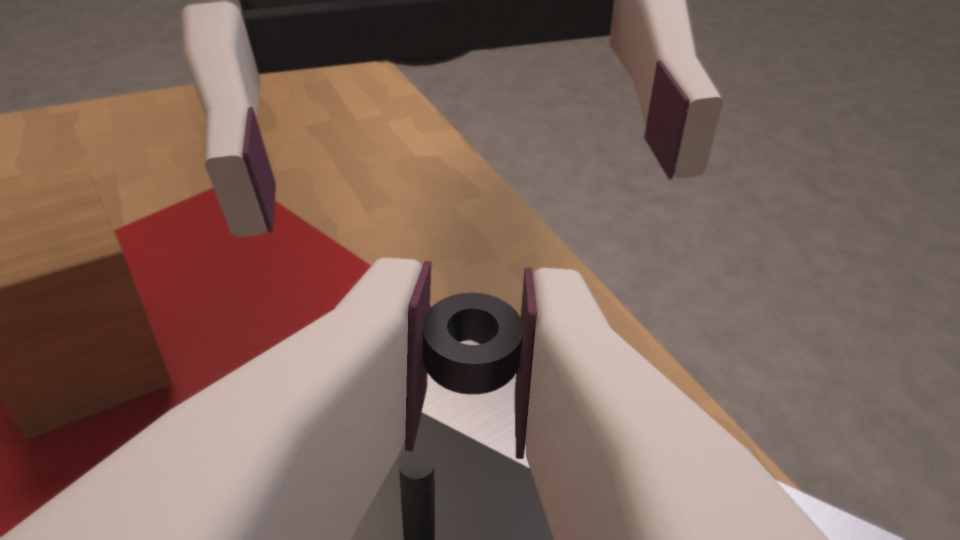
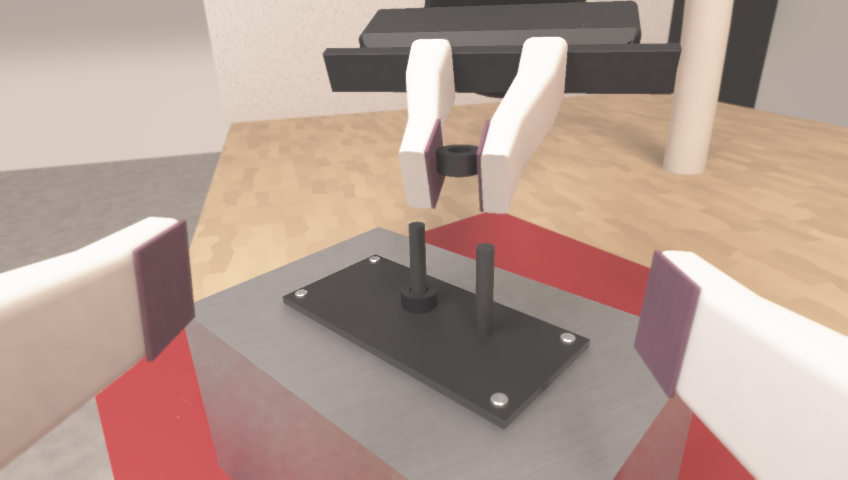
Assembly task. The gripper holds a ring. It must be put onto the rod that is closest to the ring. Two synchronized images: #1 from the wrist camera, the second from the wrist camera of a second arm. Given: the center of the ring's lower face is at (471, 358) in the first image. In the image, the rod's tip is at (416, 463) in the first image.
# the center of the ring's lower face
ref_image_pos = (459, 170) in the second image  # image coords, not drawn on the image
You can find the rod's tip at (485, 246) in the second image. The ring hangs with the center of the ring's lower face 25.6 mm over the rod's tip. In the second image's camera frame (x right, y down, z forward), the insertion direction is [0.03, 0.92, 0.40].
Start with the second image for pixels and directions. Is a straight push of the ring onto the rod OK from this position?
Not yet. Move the ring 9 mm right. Then slide it straight on.
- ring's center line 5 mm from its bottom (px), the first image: (472, 334)
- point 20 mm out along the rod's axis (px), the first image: (414, 385)
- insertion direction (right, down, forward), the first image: [-0.04, 0.77, 0.64]
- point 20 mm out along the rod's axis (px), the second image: (486, 188)
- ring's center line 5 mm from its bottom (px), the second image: (459, 155)
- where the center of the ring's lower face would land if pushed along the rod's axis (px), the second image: (459, 246)
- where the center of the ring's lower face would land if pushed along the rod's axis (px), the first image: (466, 460)
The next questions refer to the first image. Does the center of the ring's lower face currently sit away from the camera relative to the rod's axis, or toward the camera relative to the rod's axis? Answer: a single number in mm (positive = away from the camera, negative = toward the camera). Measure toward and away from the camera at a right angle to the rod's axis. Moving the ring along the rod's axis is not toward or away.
0
